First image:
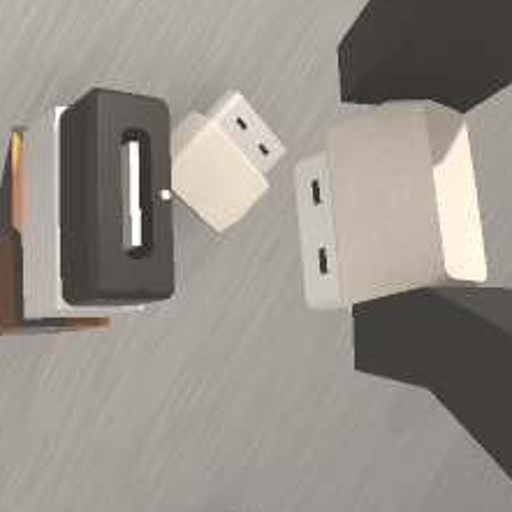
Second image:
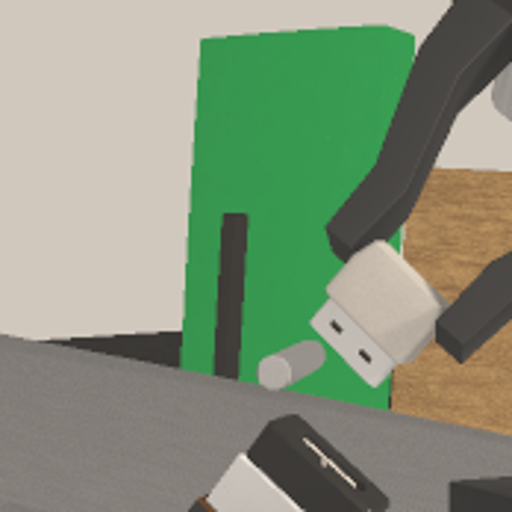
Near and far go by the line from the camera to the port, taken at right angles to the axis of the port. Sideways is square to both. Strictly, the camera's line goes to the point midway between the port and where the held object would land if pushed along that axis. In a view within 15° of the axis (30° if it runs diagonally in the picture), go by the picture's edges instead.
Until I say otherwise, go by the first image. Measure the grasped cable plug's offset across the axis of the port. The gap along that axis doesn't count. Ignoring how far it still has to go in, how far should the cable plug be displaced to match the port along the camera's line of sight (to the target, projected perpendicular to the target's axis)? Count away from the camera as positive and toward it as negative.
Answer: -9.0 mm

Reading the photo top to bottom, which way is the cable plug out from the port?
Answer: Toward the bottom

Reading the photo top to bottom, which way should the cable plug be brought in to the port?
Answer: Toward the top

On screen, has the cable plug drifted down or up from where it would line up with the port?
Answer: Down

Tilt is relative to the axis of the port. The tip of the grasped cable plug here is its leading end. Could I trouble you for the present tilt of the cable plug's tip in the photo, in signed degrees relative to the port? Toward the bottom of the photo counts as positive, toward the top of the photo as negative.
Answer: +4°

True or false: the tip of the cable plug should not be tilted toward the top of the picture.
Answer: False

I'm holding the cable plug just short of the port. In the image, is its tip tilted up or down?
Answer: Down
